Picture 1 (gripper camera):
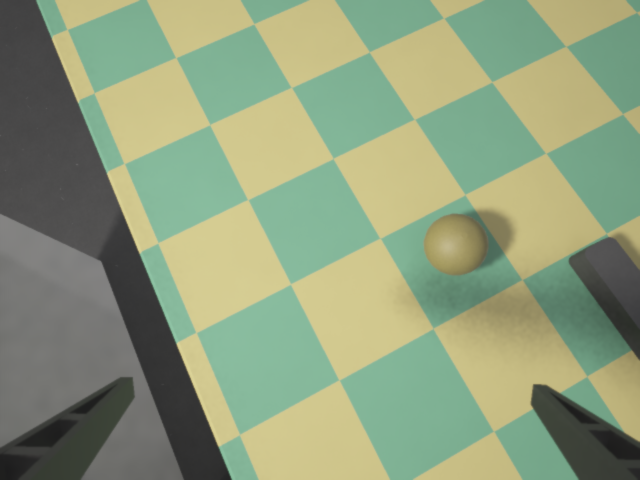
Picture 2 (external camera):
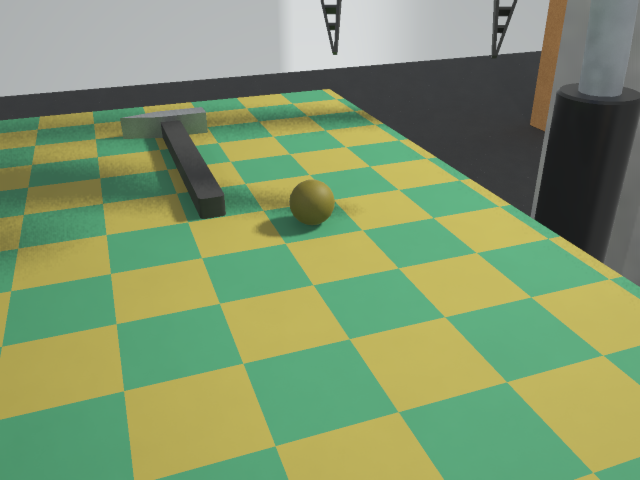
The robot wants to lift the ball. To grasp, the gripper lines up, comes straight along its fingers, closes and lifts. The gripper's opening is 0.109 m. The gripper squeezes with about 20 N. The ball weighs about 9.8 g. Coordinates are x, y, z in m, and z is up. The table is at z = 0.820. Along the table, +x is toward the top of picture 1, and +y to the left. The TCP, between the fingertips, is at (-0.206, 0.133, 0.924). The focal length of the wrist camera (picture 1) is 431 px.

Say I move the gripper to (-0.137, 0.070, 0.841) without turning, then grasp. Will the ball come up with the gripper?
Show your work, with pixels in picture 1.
Open fingertips: (344, 235) and (564, 237)
Their height above the table: 0.021 m
Way in: clear.
The fingers overlap it by 0.013 m from their tips.
Width at the pads: 0.029 m
Once gripped, the pads press on it about 10° from head-on.
Weight: about 9.8 g
Center of mass: (455, 244)
The pads can hold that.
Answer: Yes.
